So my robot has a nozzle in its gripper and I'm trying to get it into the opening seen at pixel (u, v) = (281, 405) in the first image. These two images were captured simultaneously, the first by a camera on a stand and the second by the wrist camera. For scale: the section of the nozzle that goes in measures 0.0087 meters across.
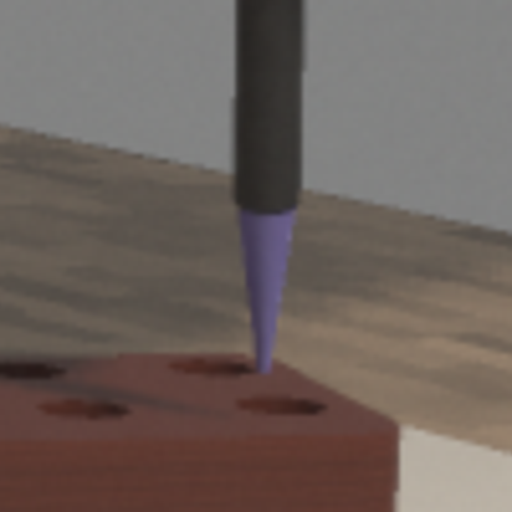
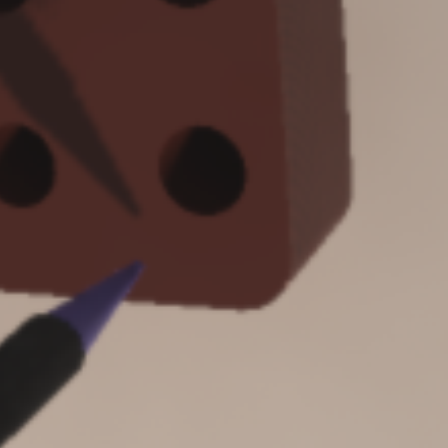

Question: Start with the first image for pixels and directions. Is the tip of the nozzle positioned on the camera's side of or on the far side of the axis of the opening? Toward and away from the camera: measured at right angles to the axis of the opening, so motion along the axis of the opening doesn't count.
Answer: Camera's side

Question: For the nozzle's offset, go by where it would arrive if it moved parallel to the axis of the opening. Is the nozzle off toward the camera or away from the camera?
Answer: toward the camera

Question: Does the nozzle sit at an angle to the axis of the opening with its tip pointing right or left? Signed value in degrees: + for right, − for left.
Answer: 2

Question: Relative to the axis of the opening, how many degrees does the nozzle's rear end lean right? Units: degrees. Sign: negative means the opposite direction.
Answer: -2

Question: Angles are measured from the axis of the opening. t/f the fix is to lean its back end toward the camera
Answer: false

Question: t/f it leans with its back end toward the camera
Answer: true
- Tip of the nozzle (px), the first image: (263, 372)
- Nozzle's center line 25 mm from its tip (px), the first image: (266, 209)
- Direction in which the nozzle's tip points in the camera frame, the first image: [-0.01, 0.99, 0.17]
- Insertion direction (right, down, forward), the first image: [-0.05, 1.00, 0.05]
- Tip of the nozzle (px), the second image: (138, 265)
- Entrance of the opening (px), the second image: (201, 170)
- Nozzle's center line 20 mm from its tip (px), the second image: (74, 325)
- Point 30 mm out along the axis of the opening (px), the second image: (122, 232)
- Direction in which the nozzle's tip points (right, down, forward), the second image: [0.57, -0.36, 0.74]
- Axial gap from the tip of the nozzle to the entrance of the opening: 8 mm
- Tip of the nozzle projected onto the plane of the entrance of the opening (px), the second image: (157, 249)
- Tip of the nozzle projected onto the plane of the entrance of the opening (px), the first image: (260, 423)

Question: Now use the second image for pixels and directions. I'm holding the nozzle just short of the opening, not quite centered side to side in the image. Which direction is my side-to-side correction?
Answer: Rightward.

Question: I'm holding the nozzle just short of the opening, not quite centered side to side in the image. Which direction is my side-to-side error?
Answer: Leftward.
